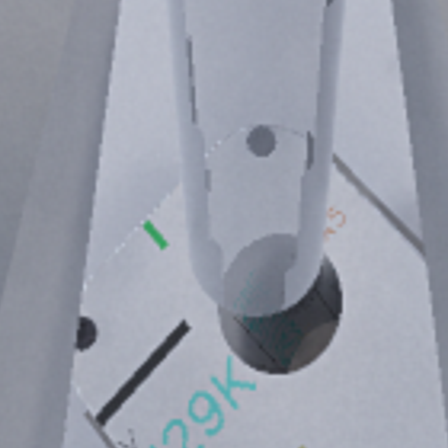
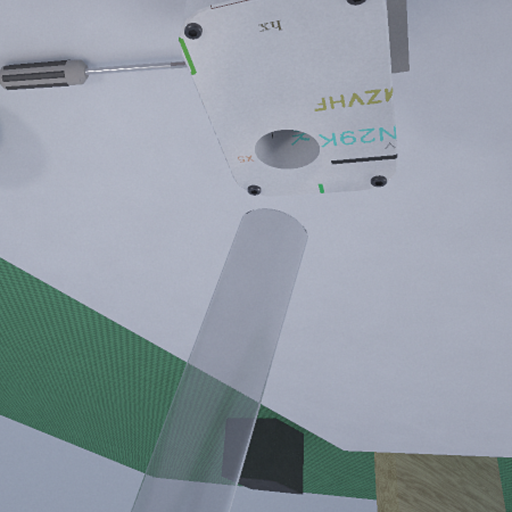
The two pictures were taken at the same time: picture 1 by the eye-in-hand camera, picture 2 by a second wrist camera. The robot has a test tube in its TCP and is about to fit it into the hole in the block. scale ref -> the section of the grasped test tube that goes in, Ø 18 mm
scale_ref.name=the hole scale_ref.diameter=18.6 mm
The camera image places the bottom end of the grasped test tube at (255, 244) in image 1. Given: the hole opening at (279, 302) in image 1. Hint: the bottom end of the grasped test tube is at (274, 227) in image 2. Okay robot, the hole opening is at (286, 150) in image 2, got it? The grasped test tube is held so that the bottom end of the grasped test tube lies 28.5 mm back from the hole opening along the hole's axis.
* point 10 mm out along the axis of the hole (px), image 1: (265, 284)
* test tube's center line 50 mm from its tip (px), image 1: (255, 86)
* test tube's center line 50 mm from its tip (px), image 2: (216, 400)
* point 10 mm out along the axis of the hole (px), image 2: (285, 176)
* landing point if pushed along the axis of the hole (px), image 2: (278, 147)
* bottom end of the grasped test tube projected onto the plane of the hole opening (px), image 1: (297, 299)
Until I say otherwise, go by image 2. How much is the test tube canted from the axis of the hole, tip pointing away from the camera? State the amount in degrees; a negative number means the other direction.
3.9
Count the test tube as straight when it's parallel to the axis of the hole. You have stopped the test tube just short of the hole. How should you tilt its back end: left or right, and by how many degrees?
Right, 11.9°
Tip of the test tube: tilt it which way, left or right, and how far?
11.9° to the left
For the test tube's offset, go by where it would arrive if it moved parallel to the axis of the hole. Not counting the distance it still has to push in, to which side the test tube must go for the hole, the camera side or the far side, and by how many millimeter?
To the far side, 1 mm.
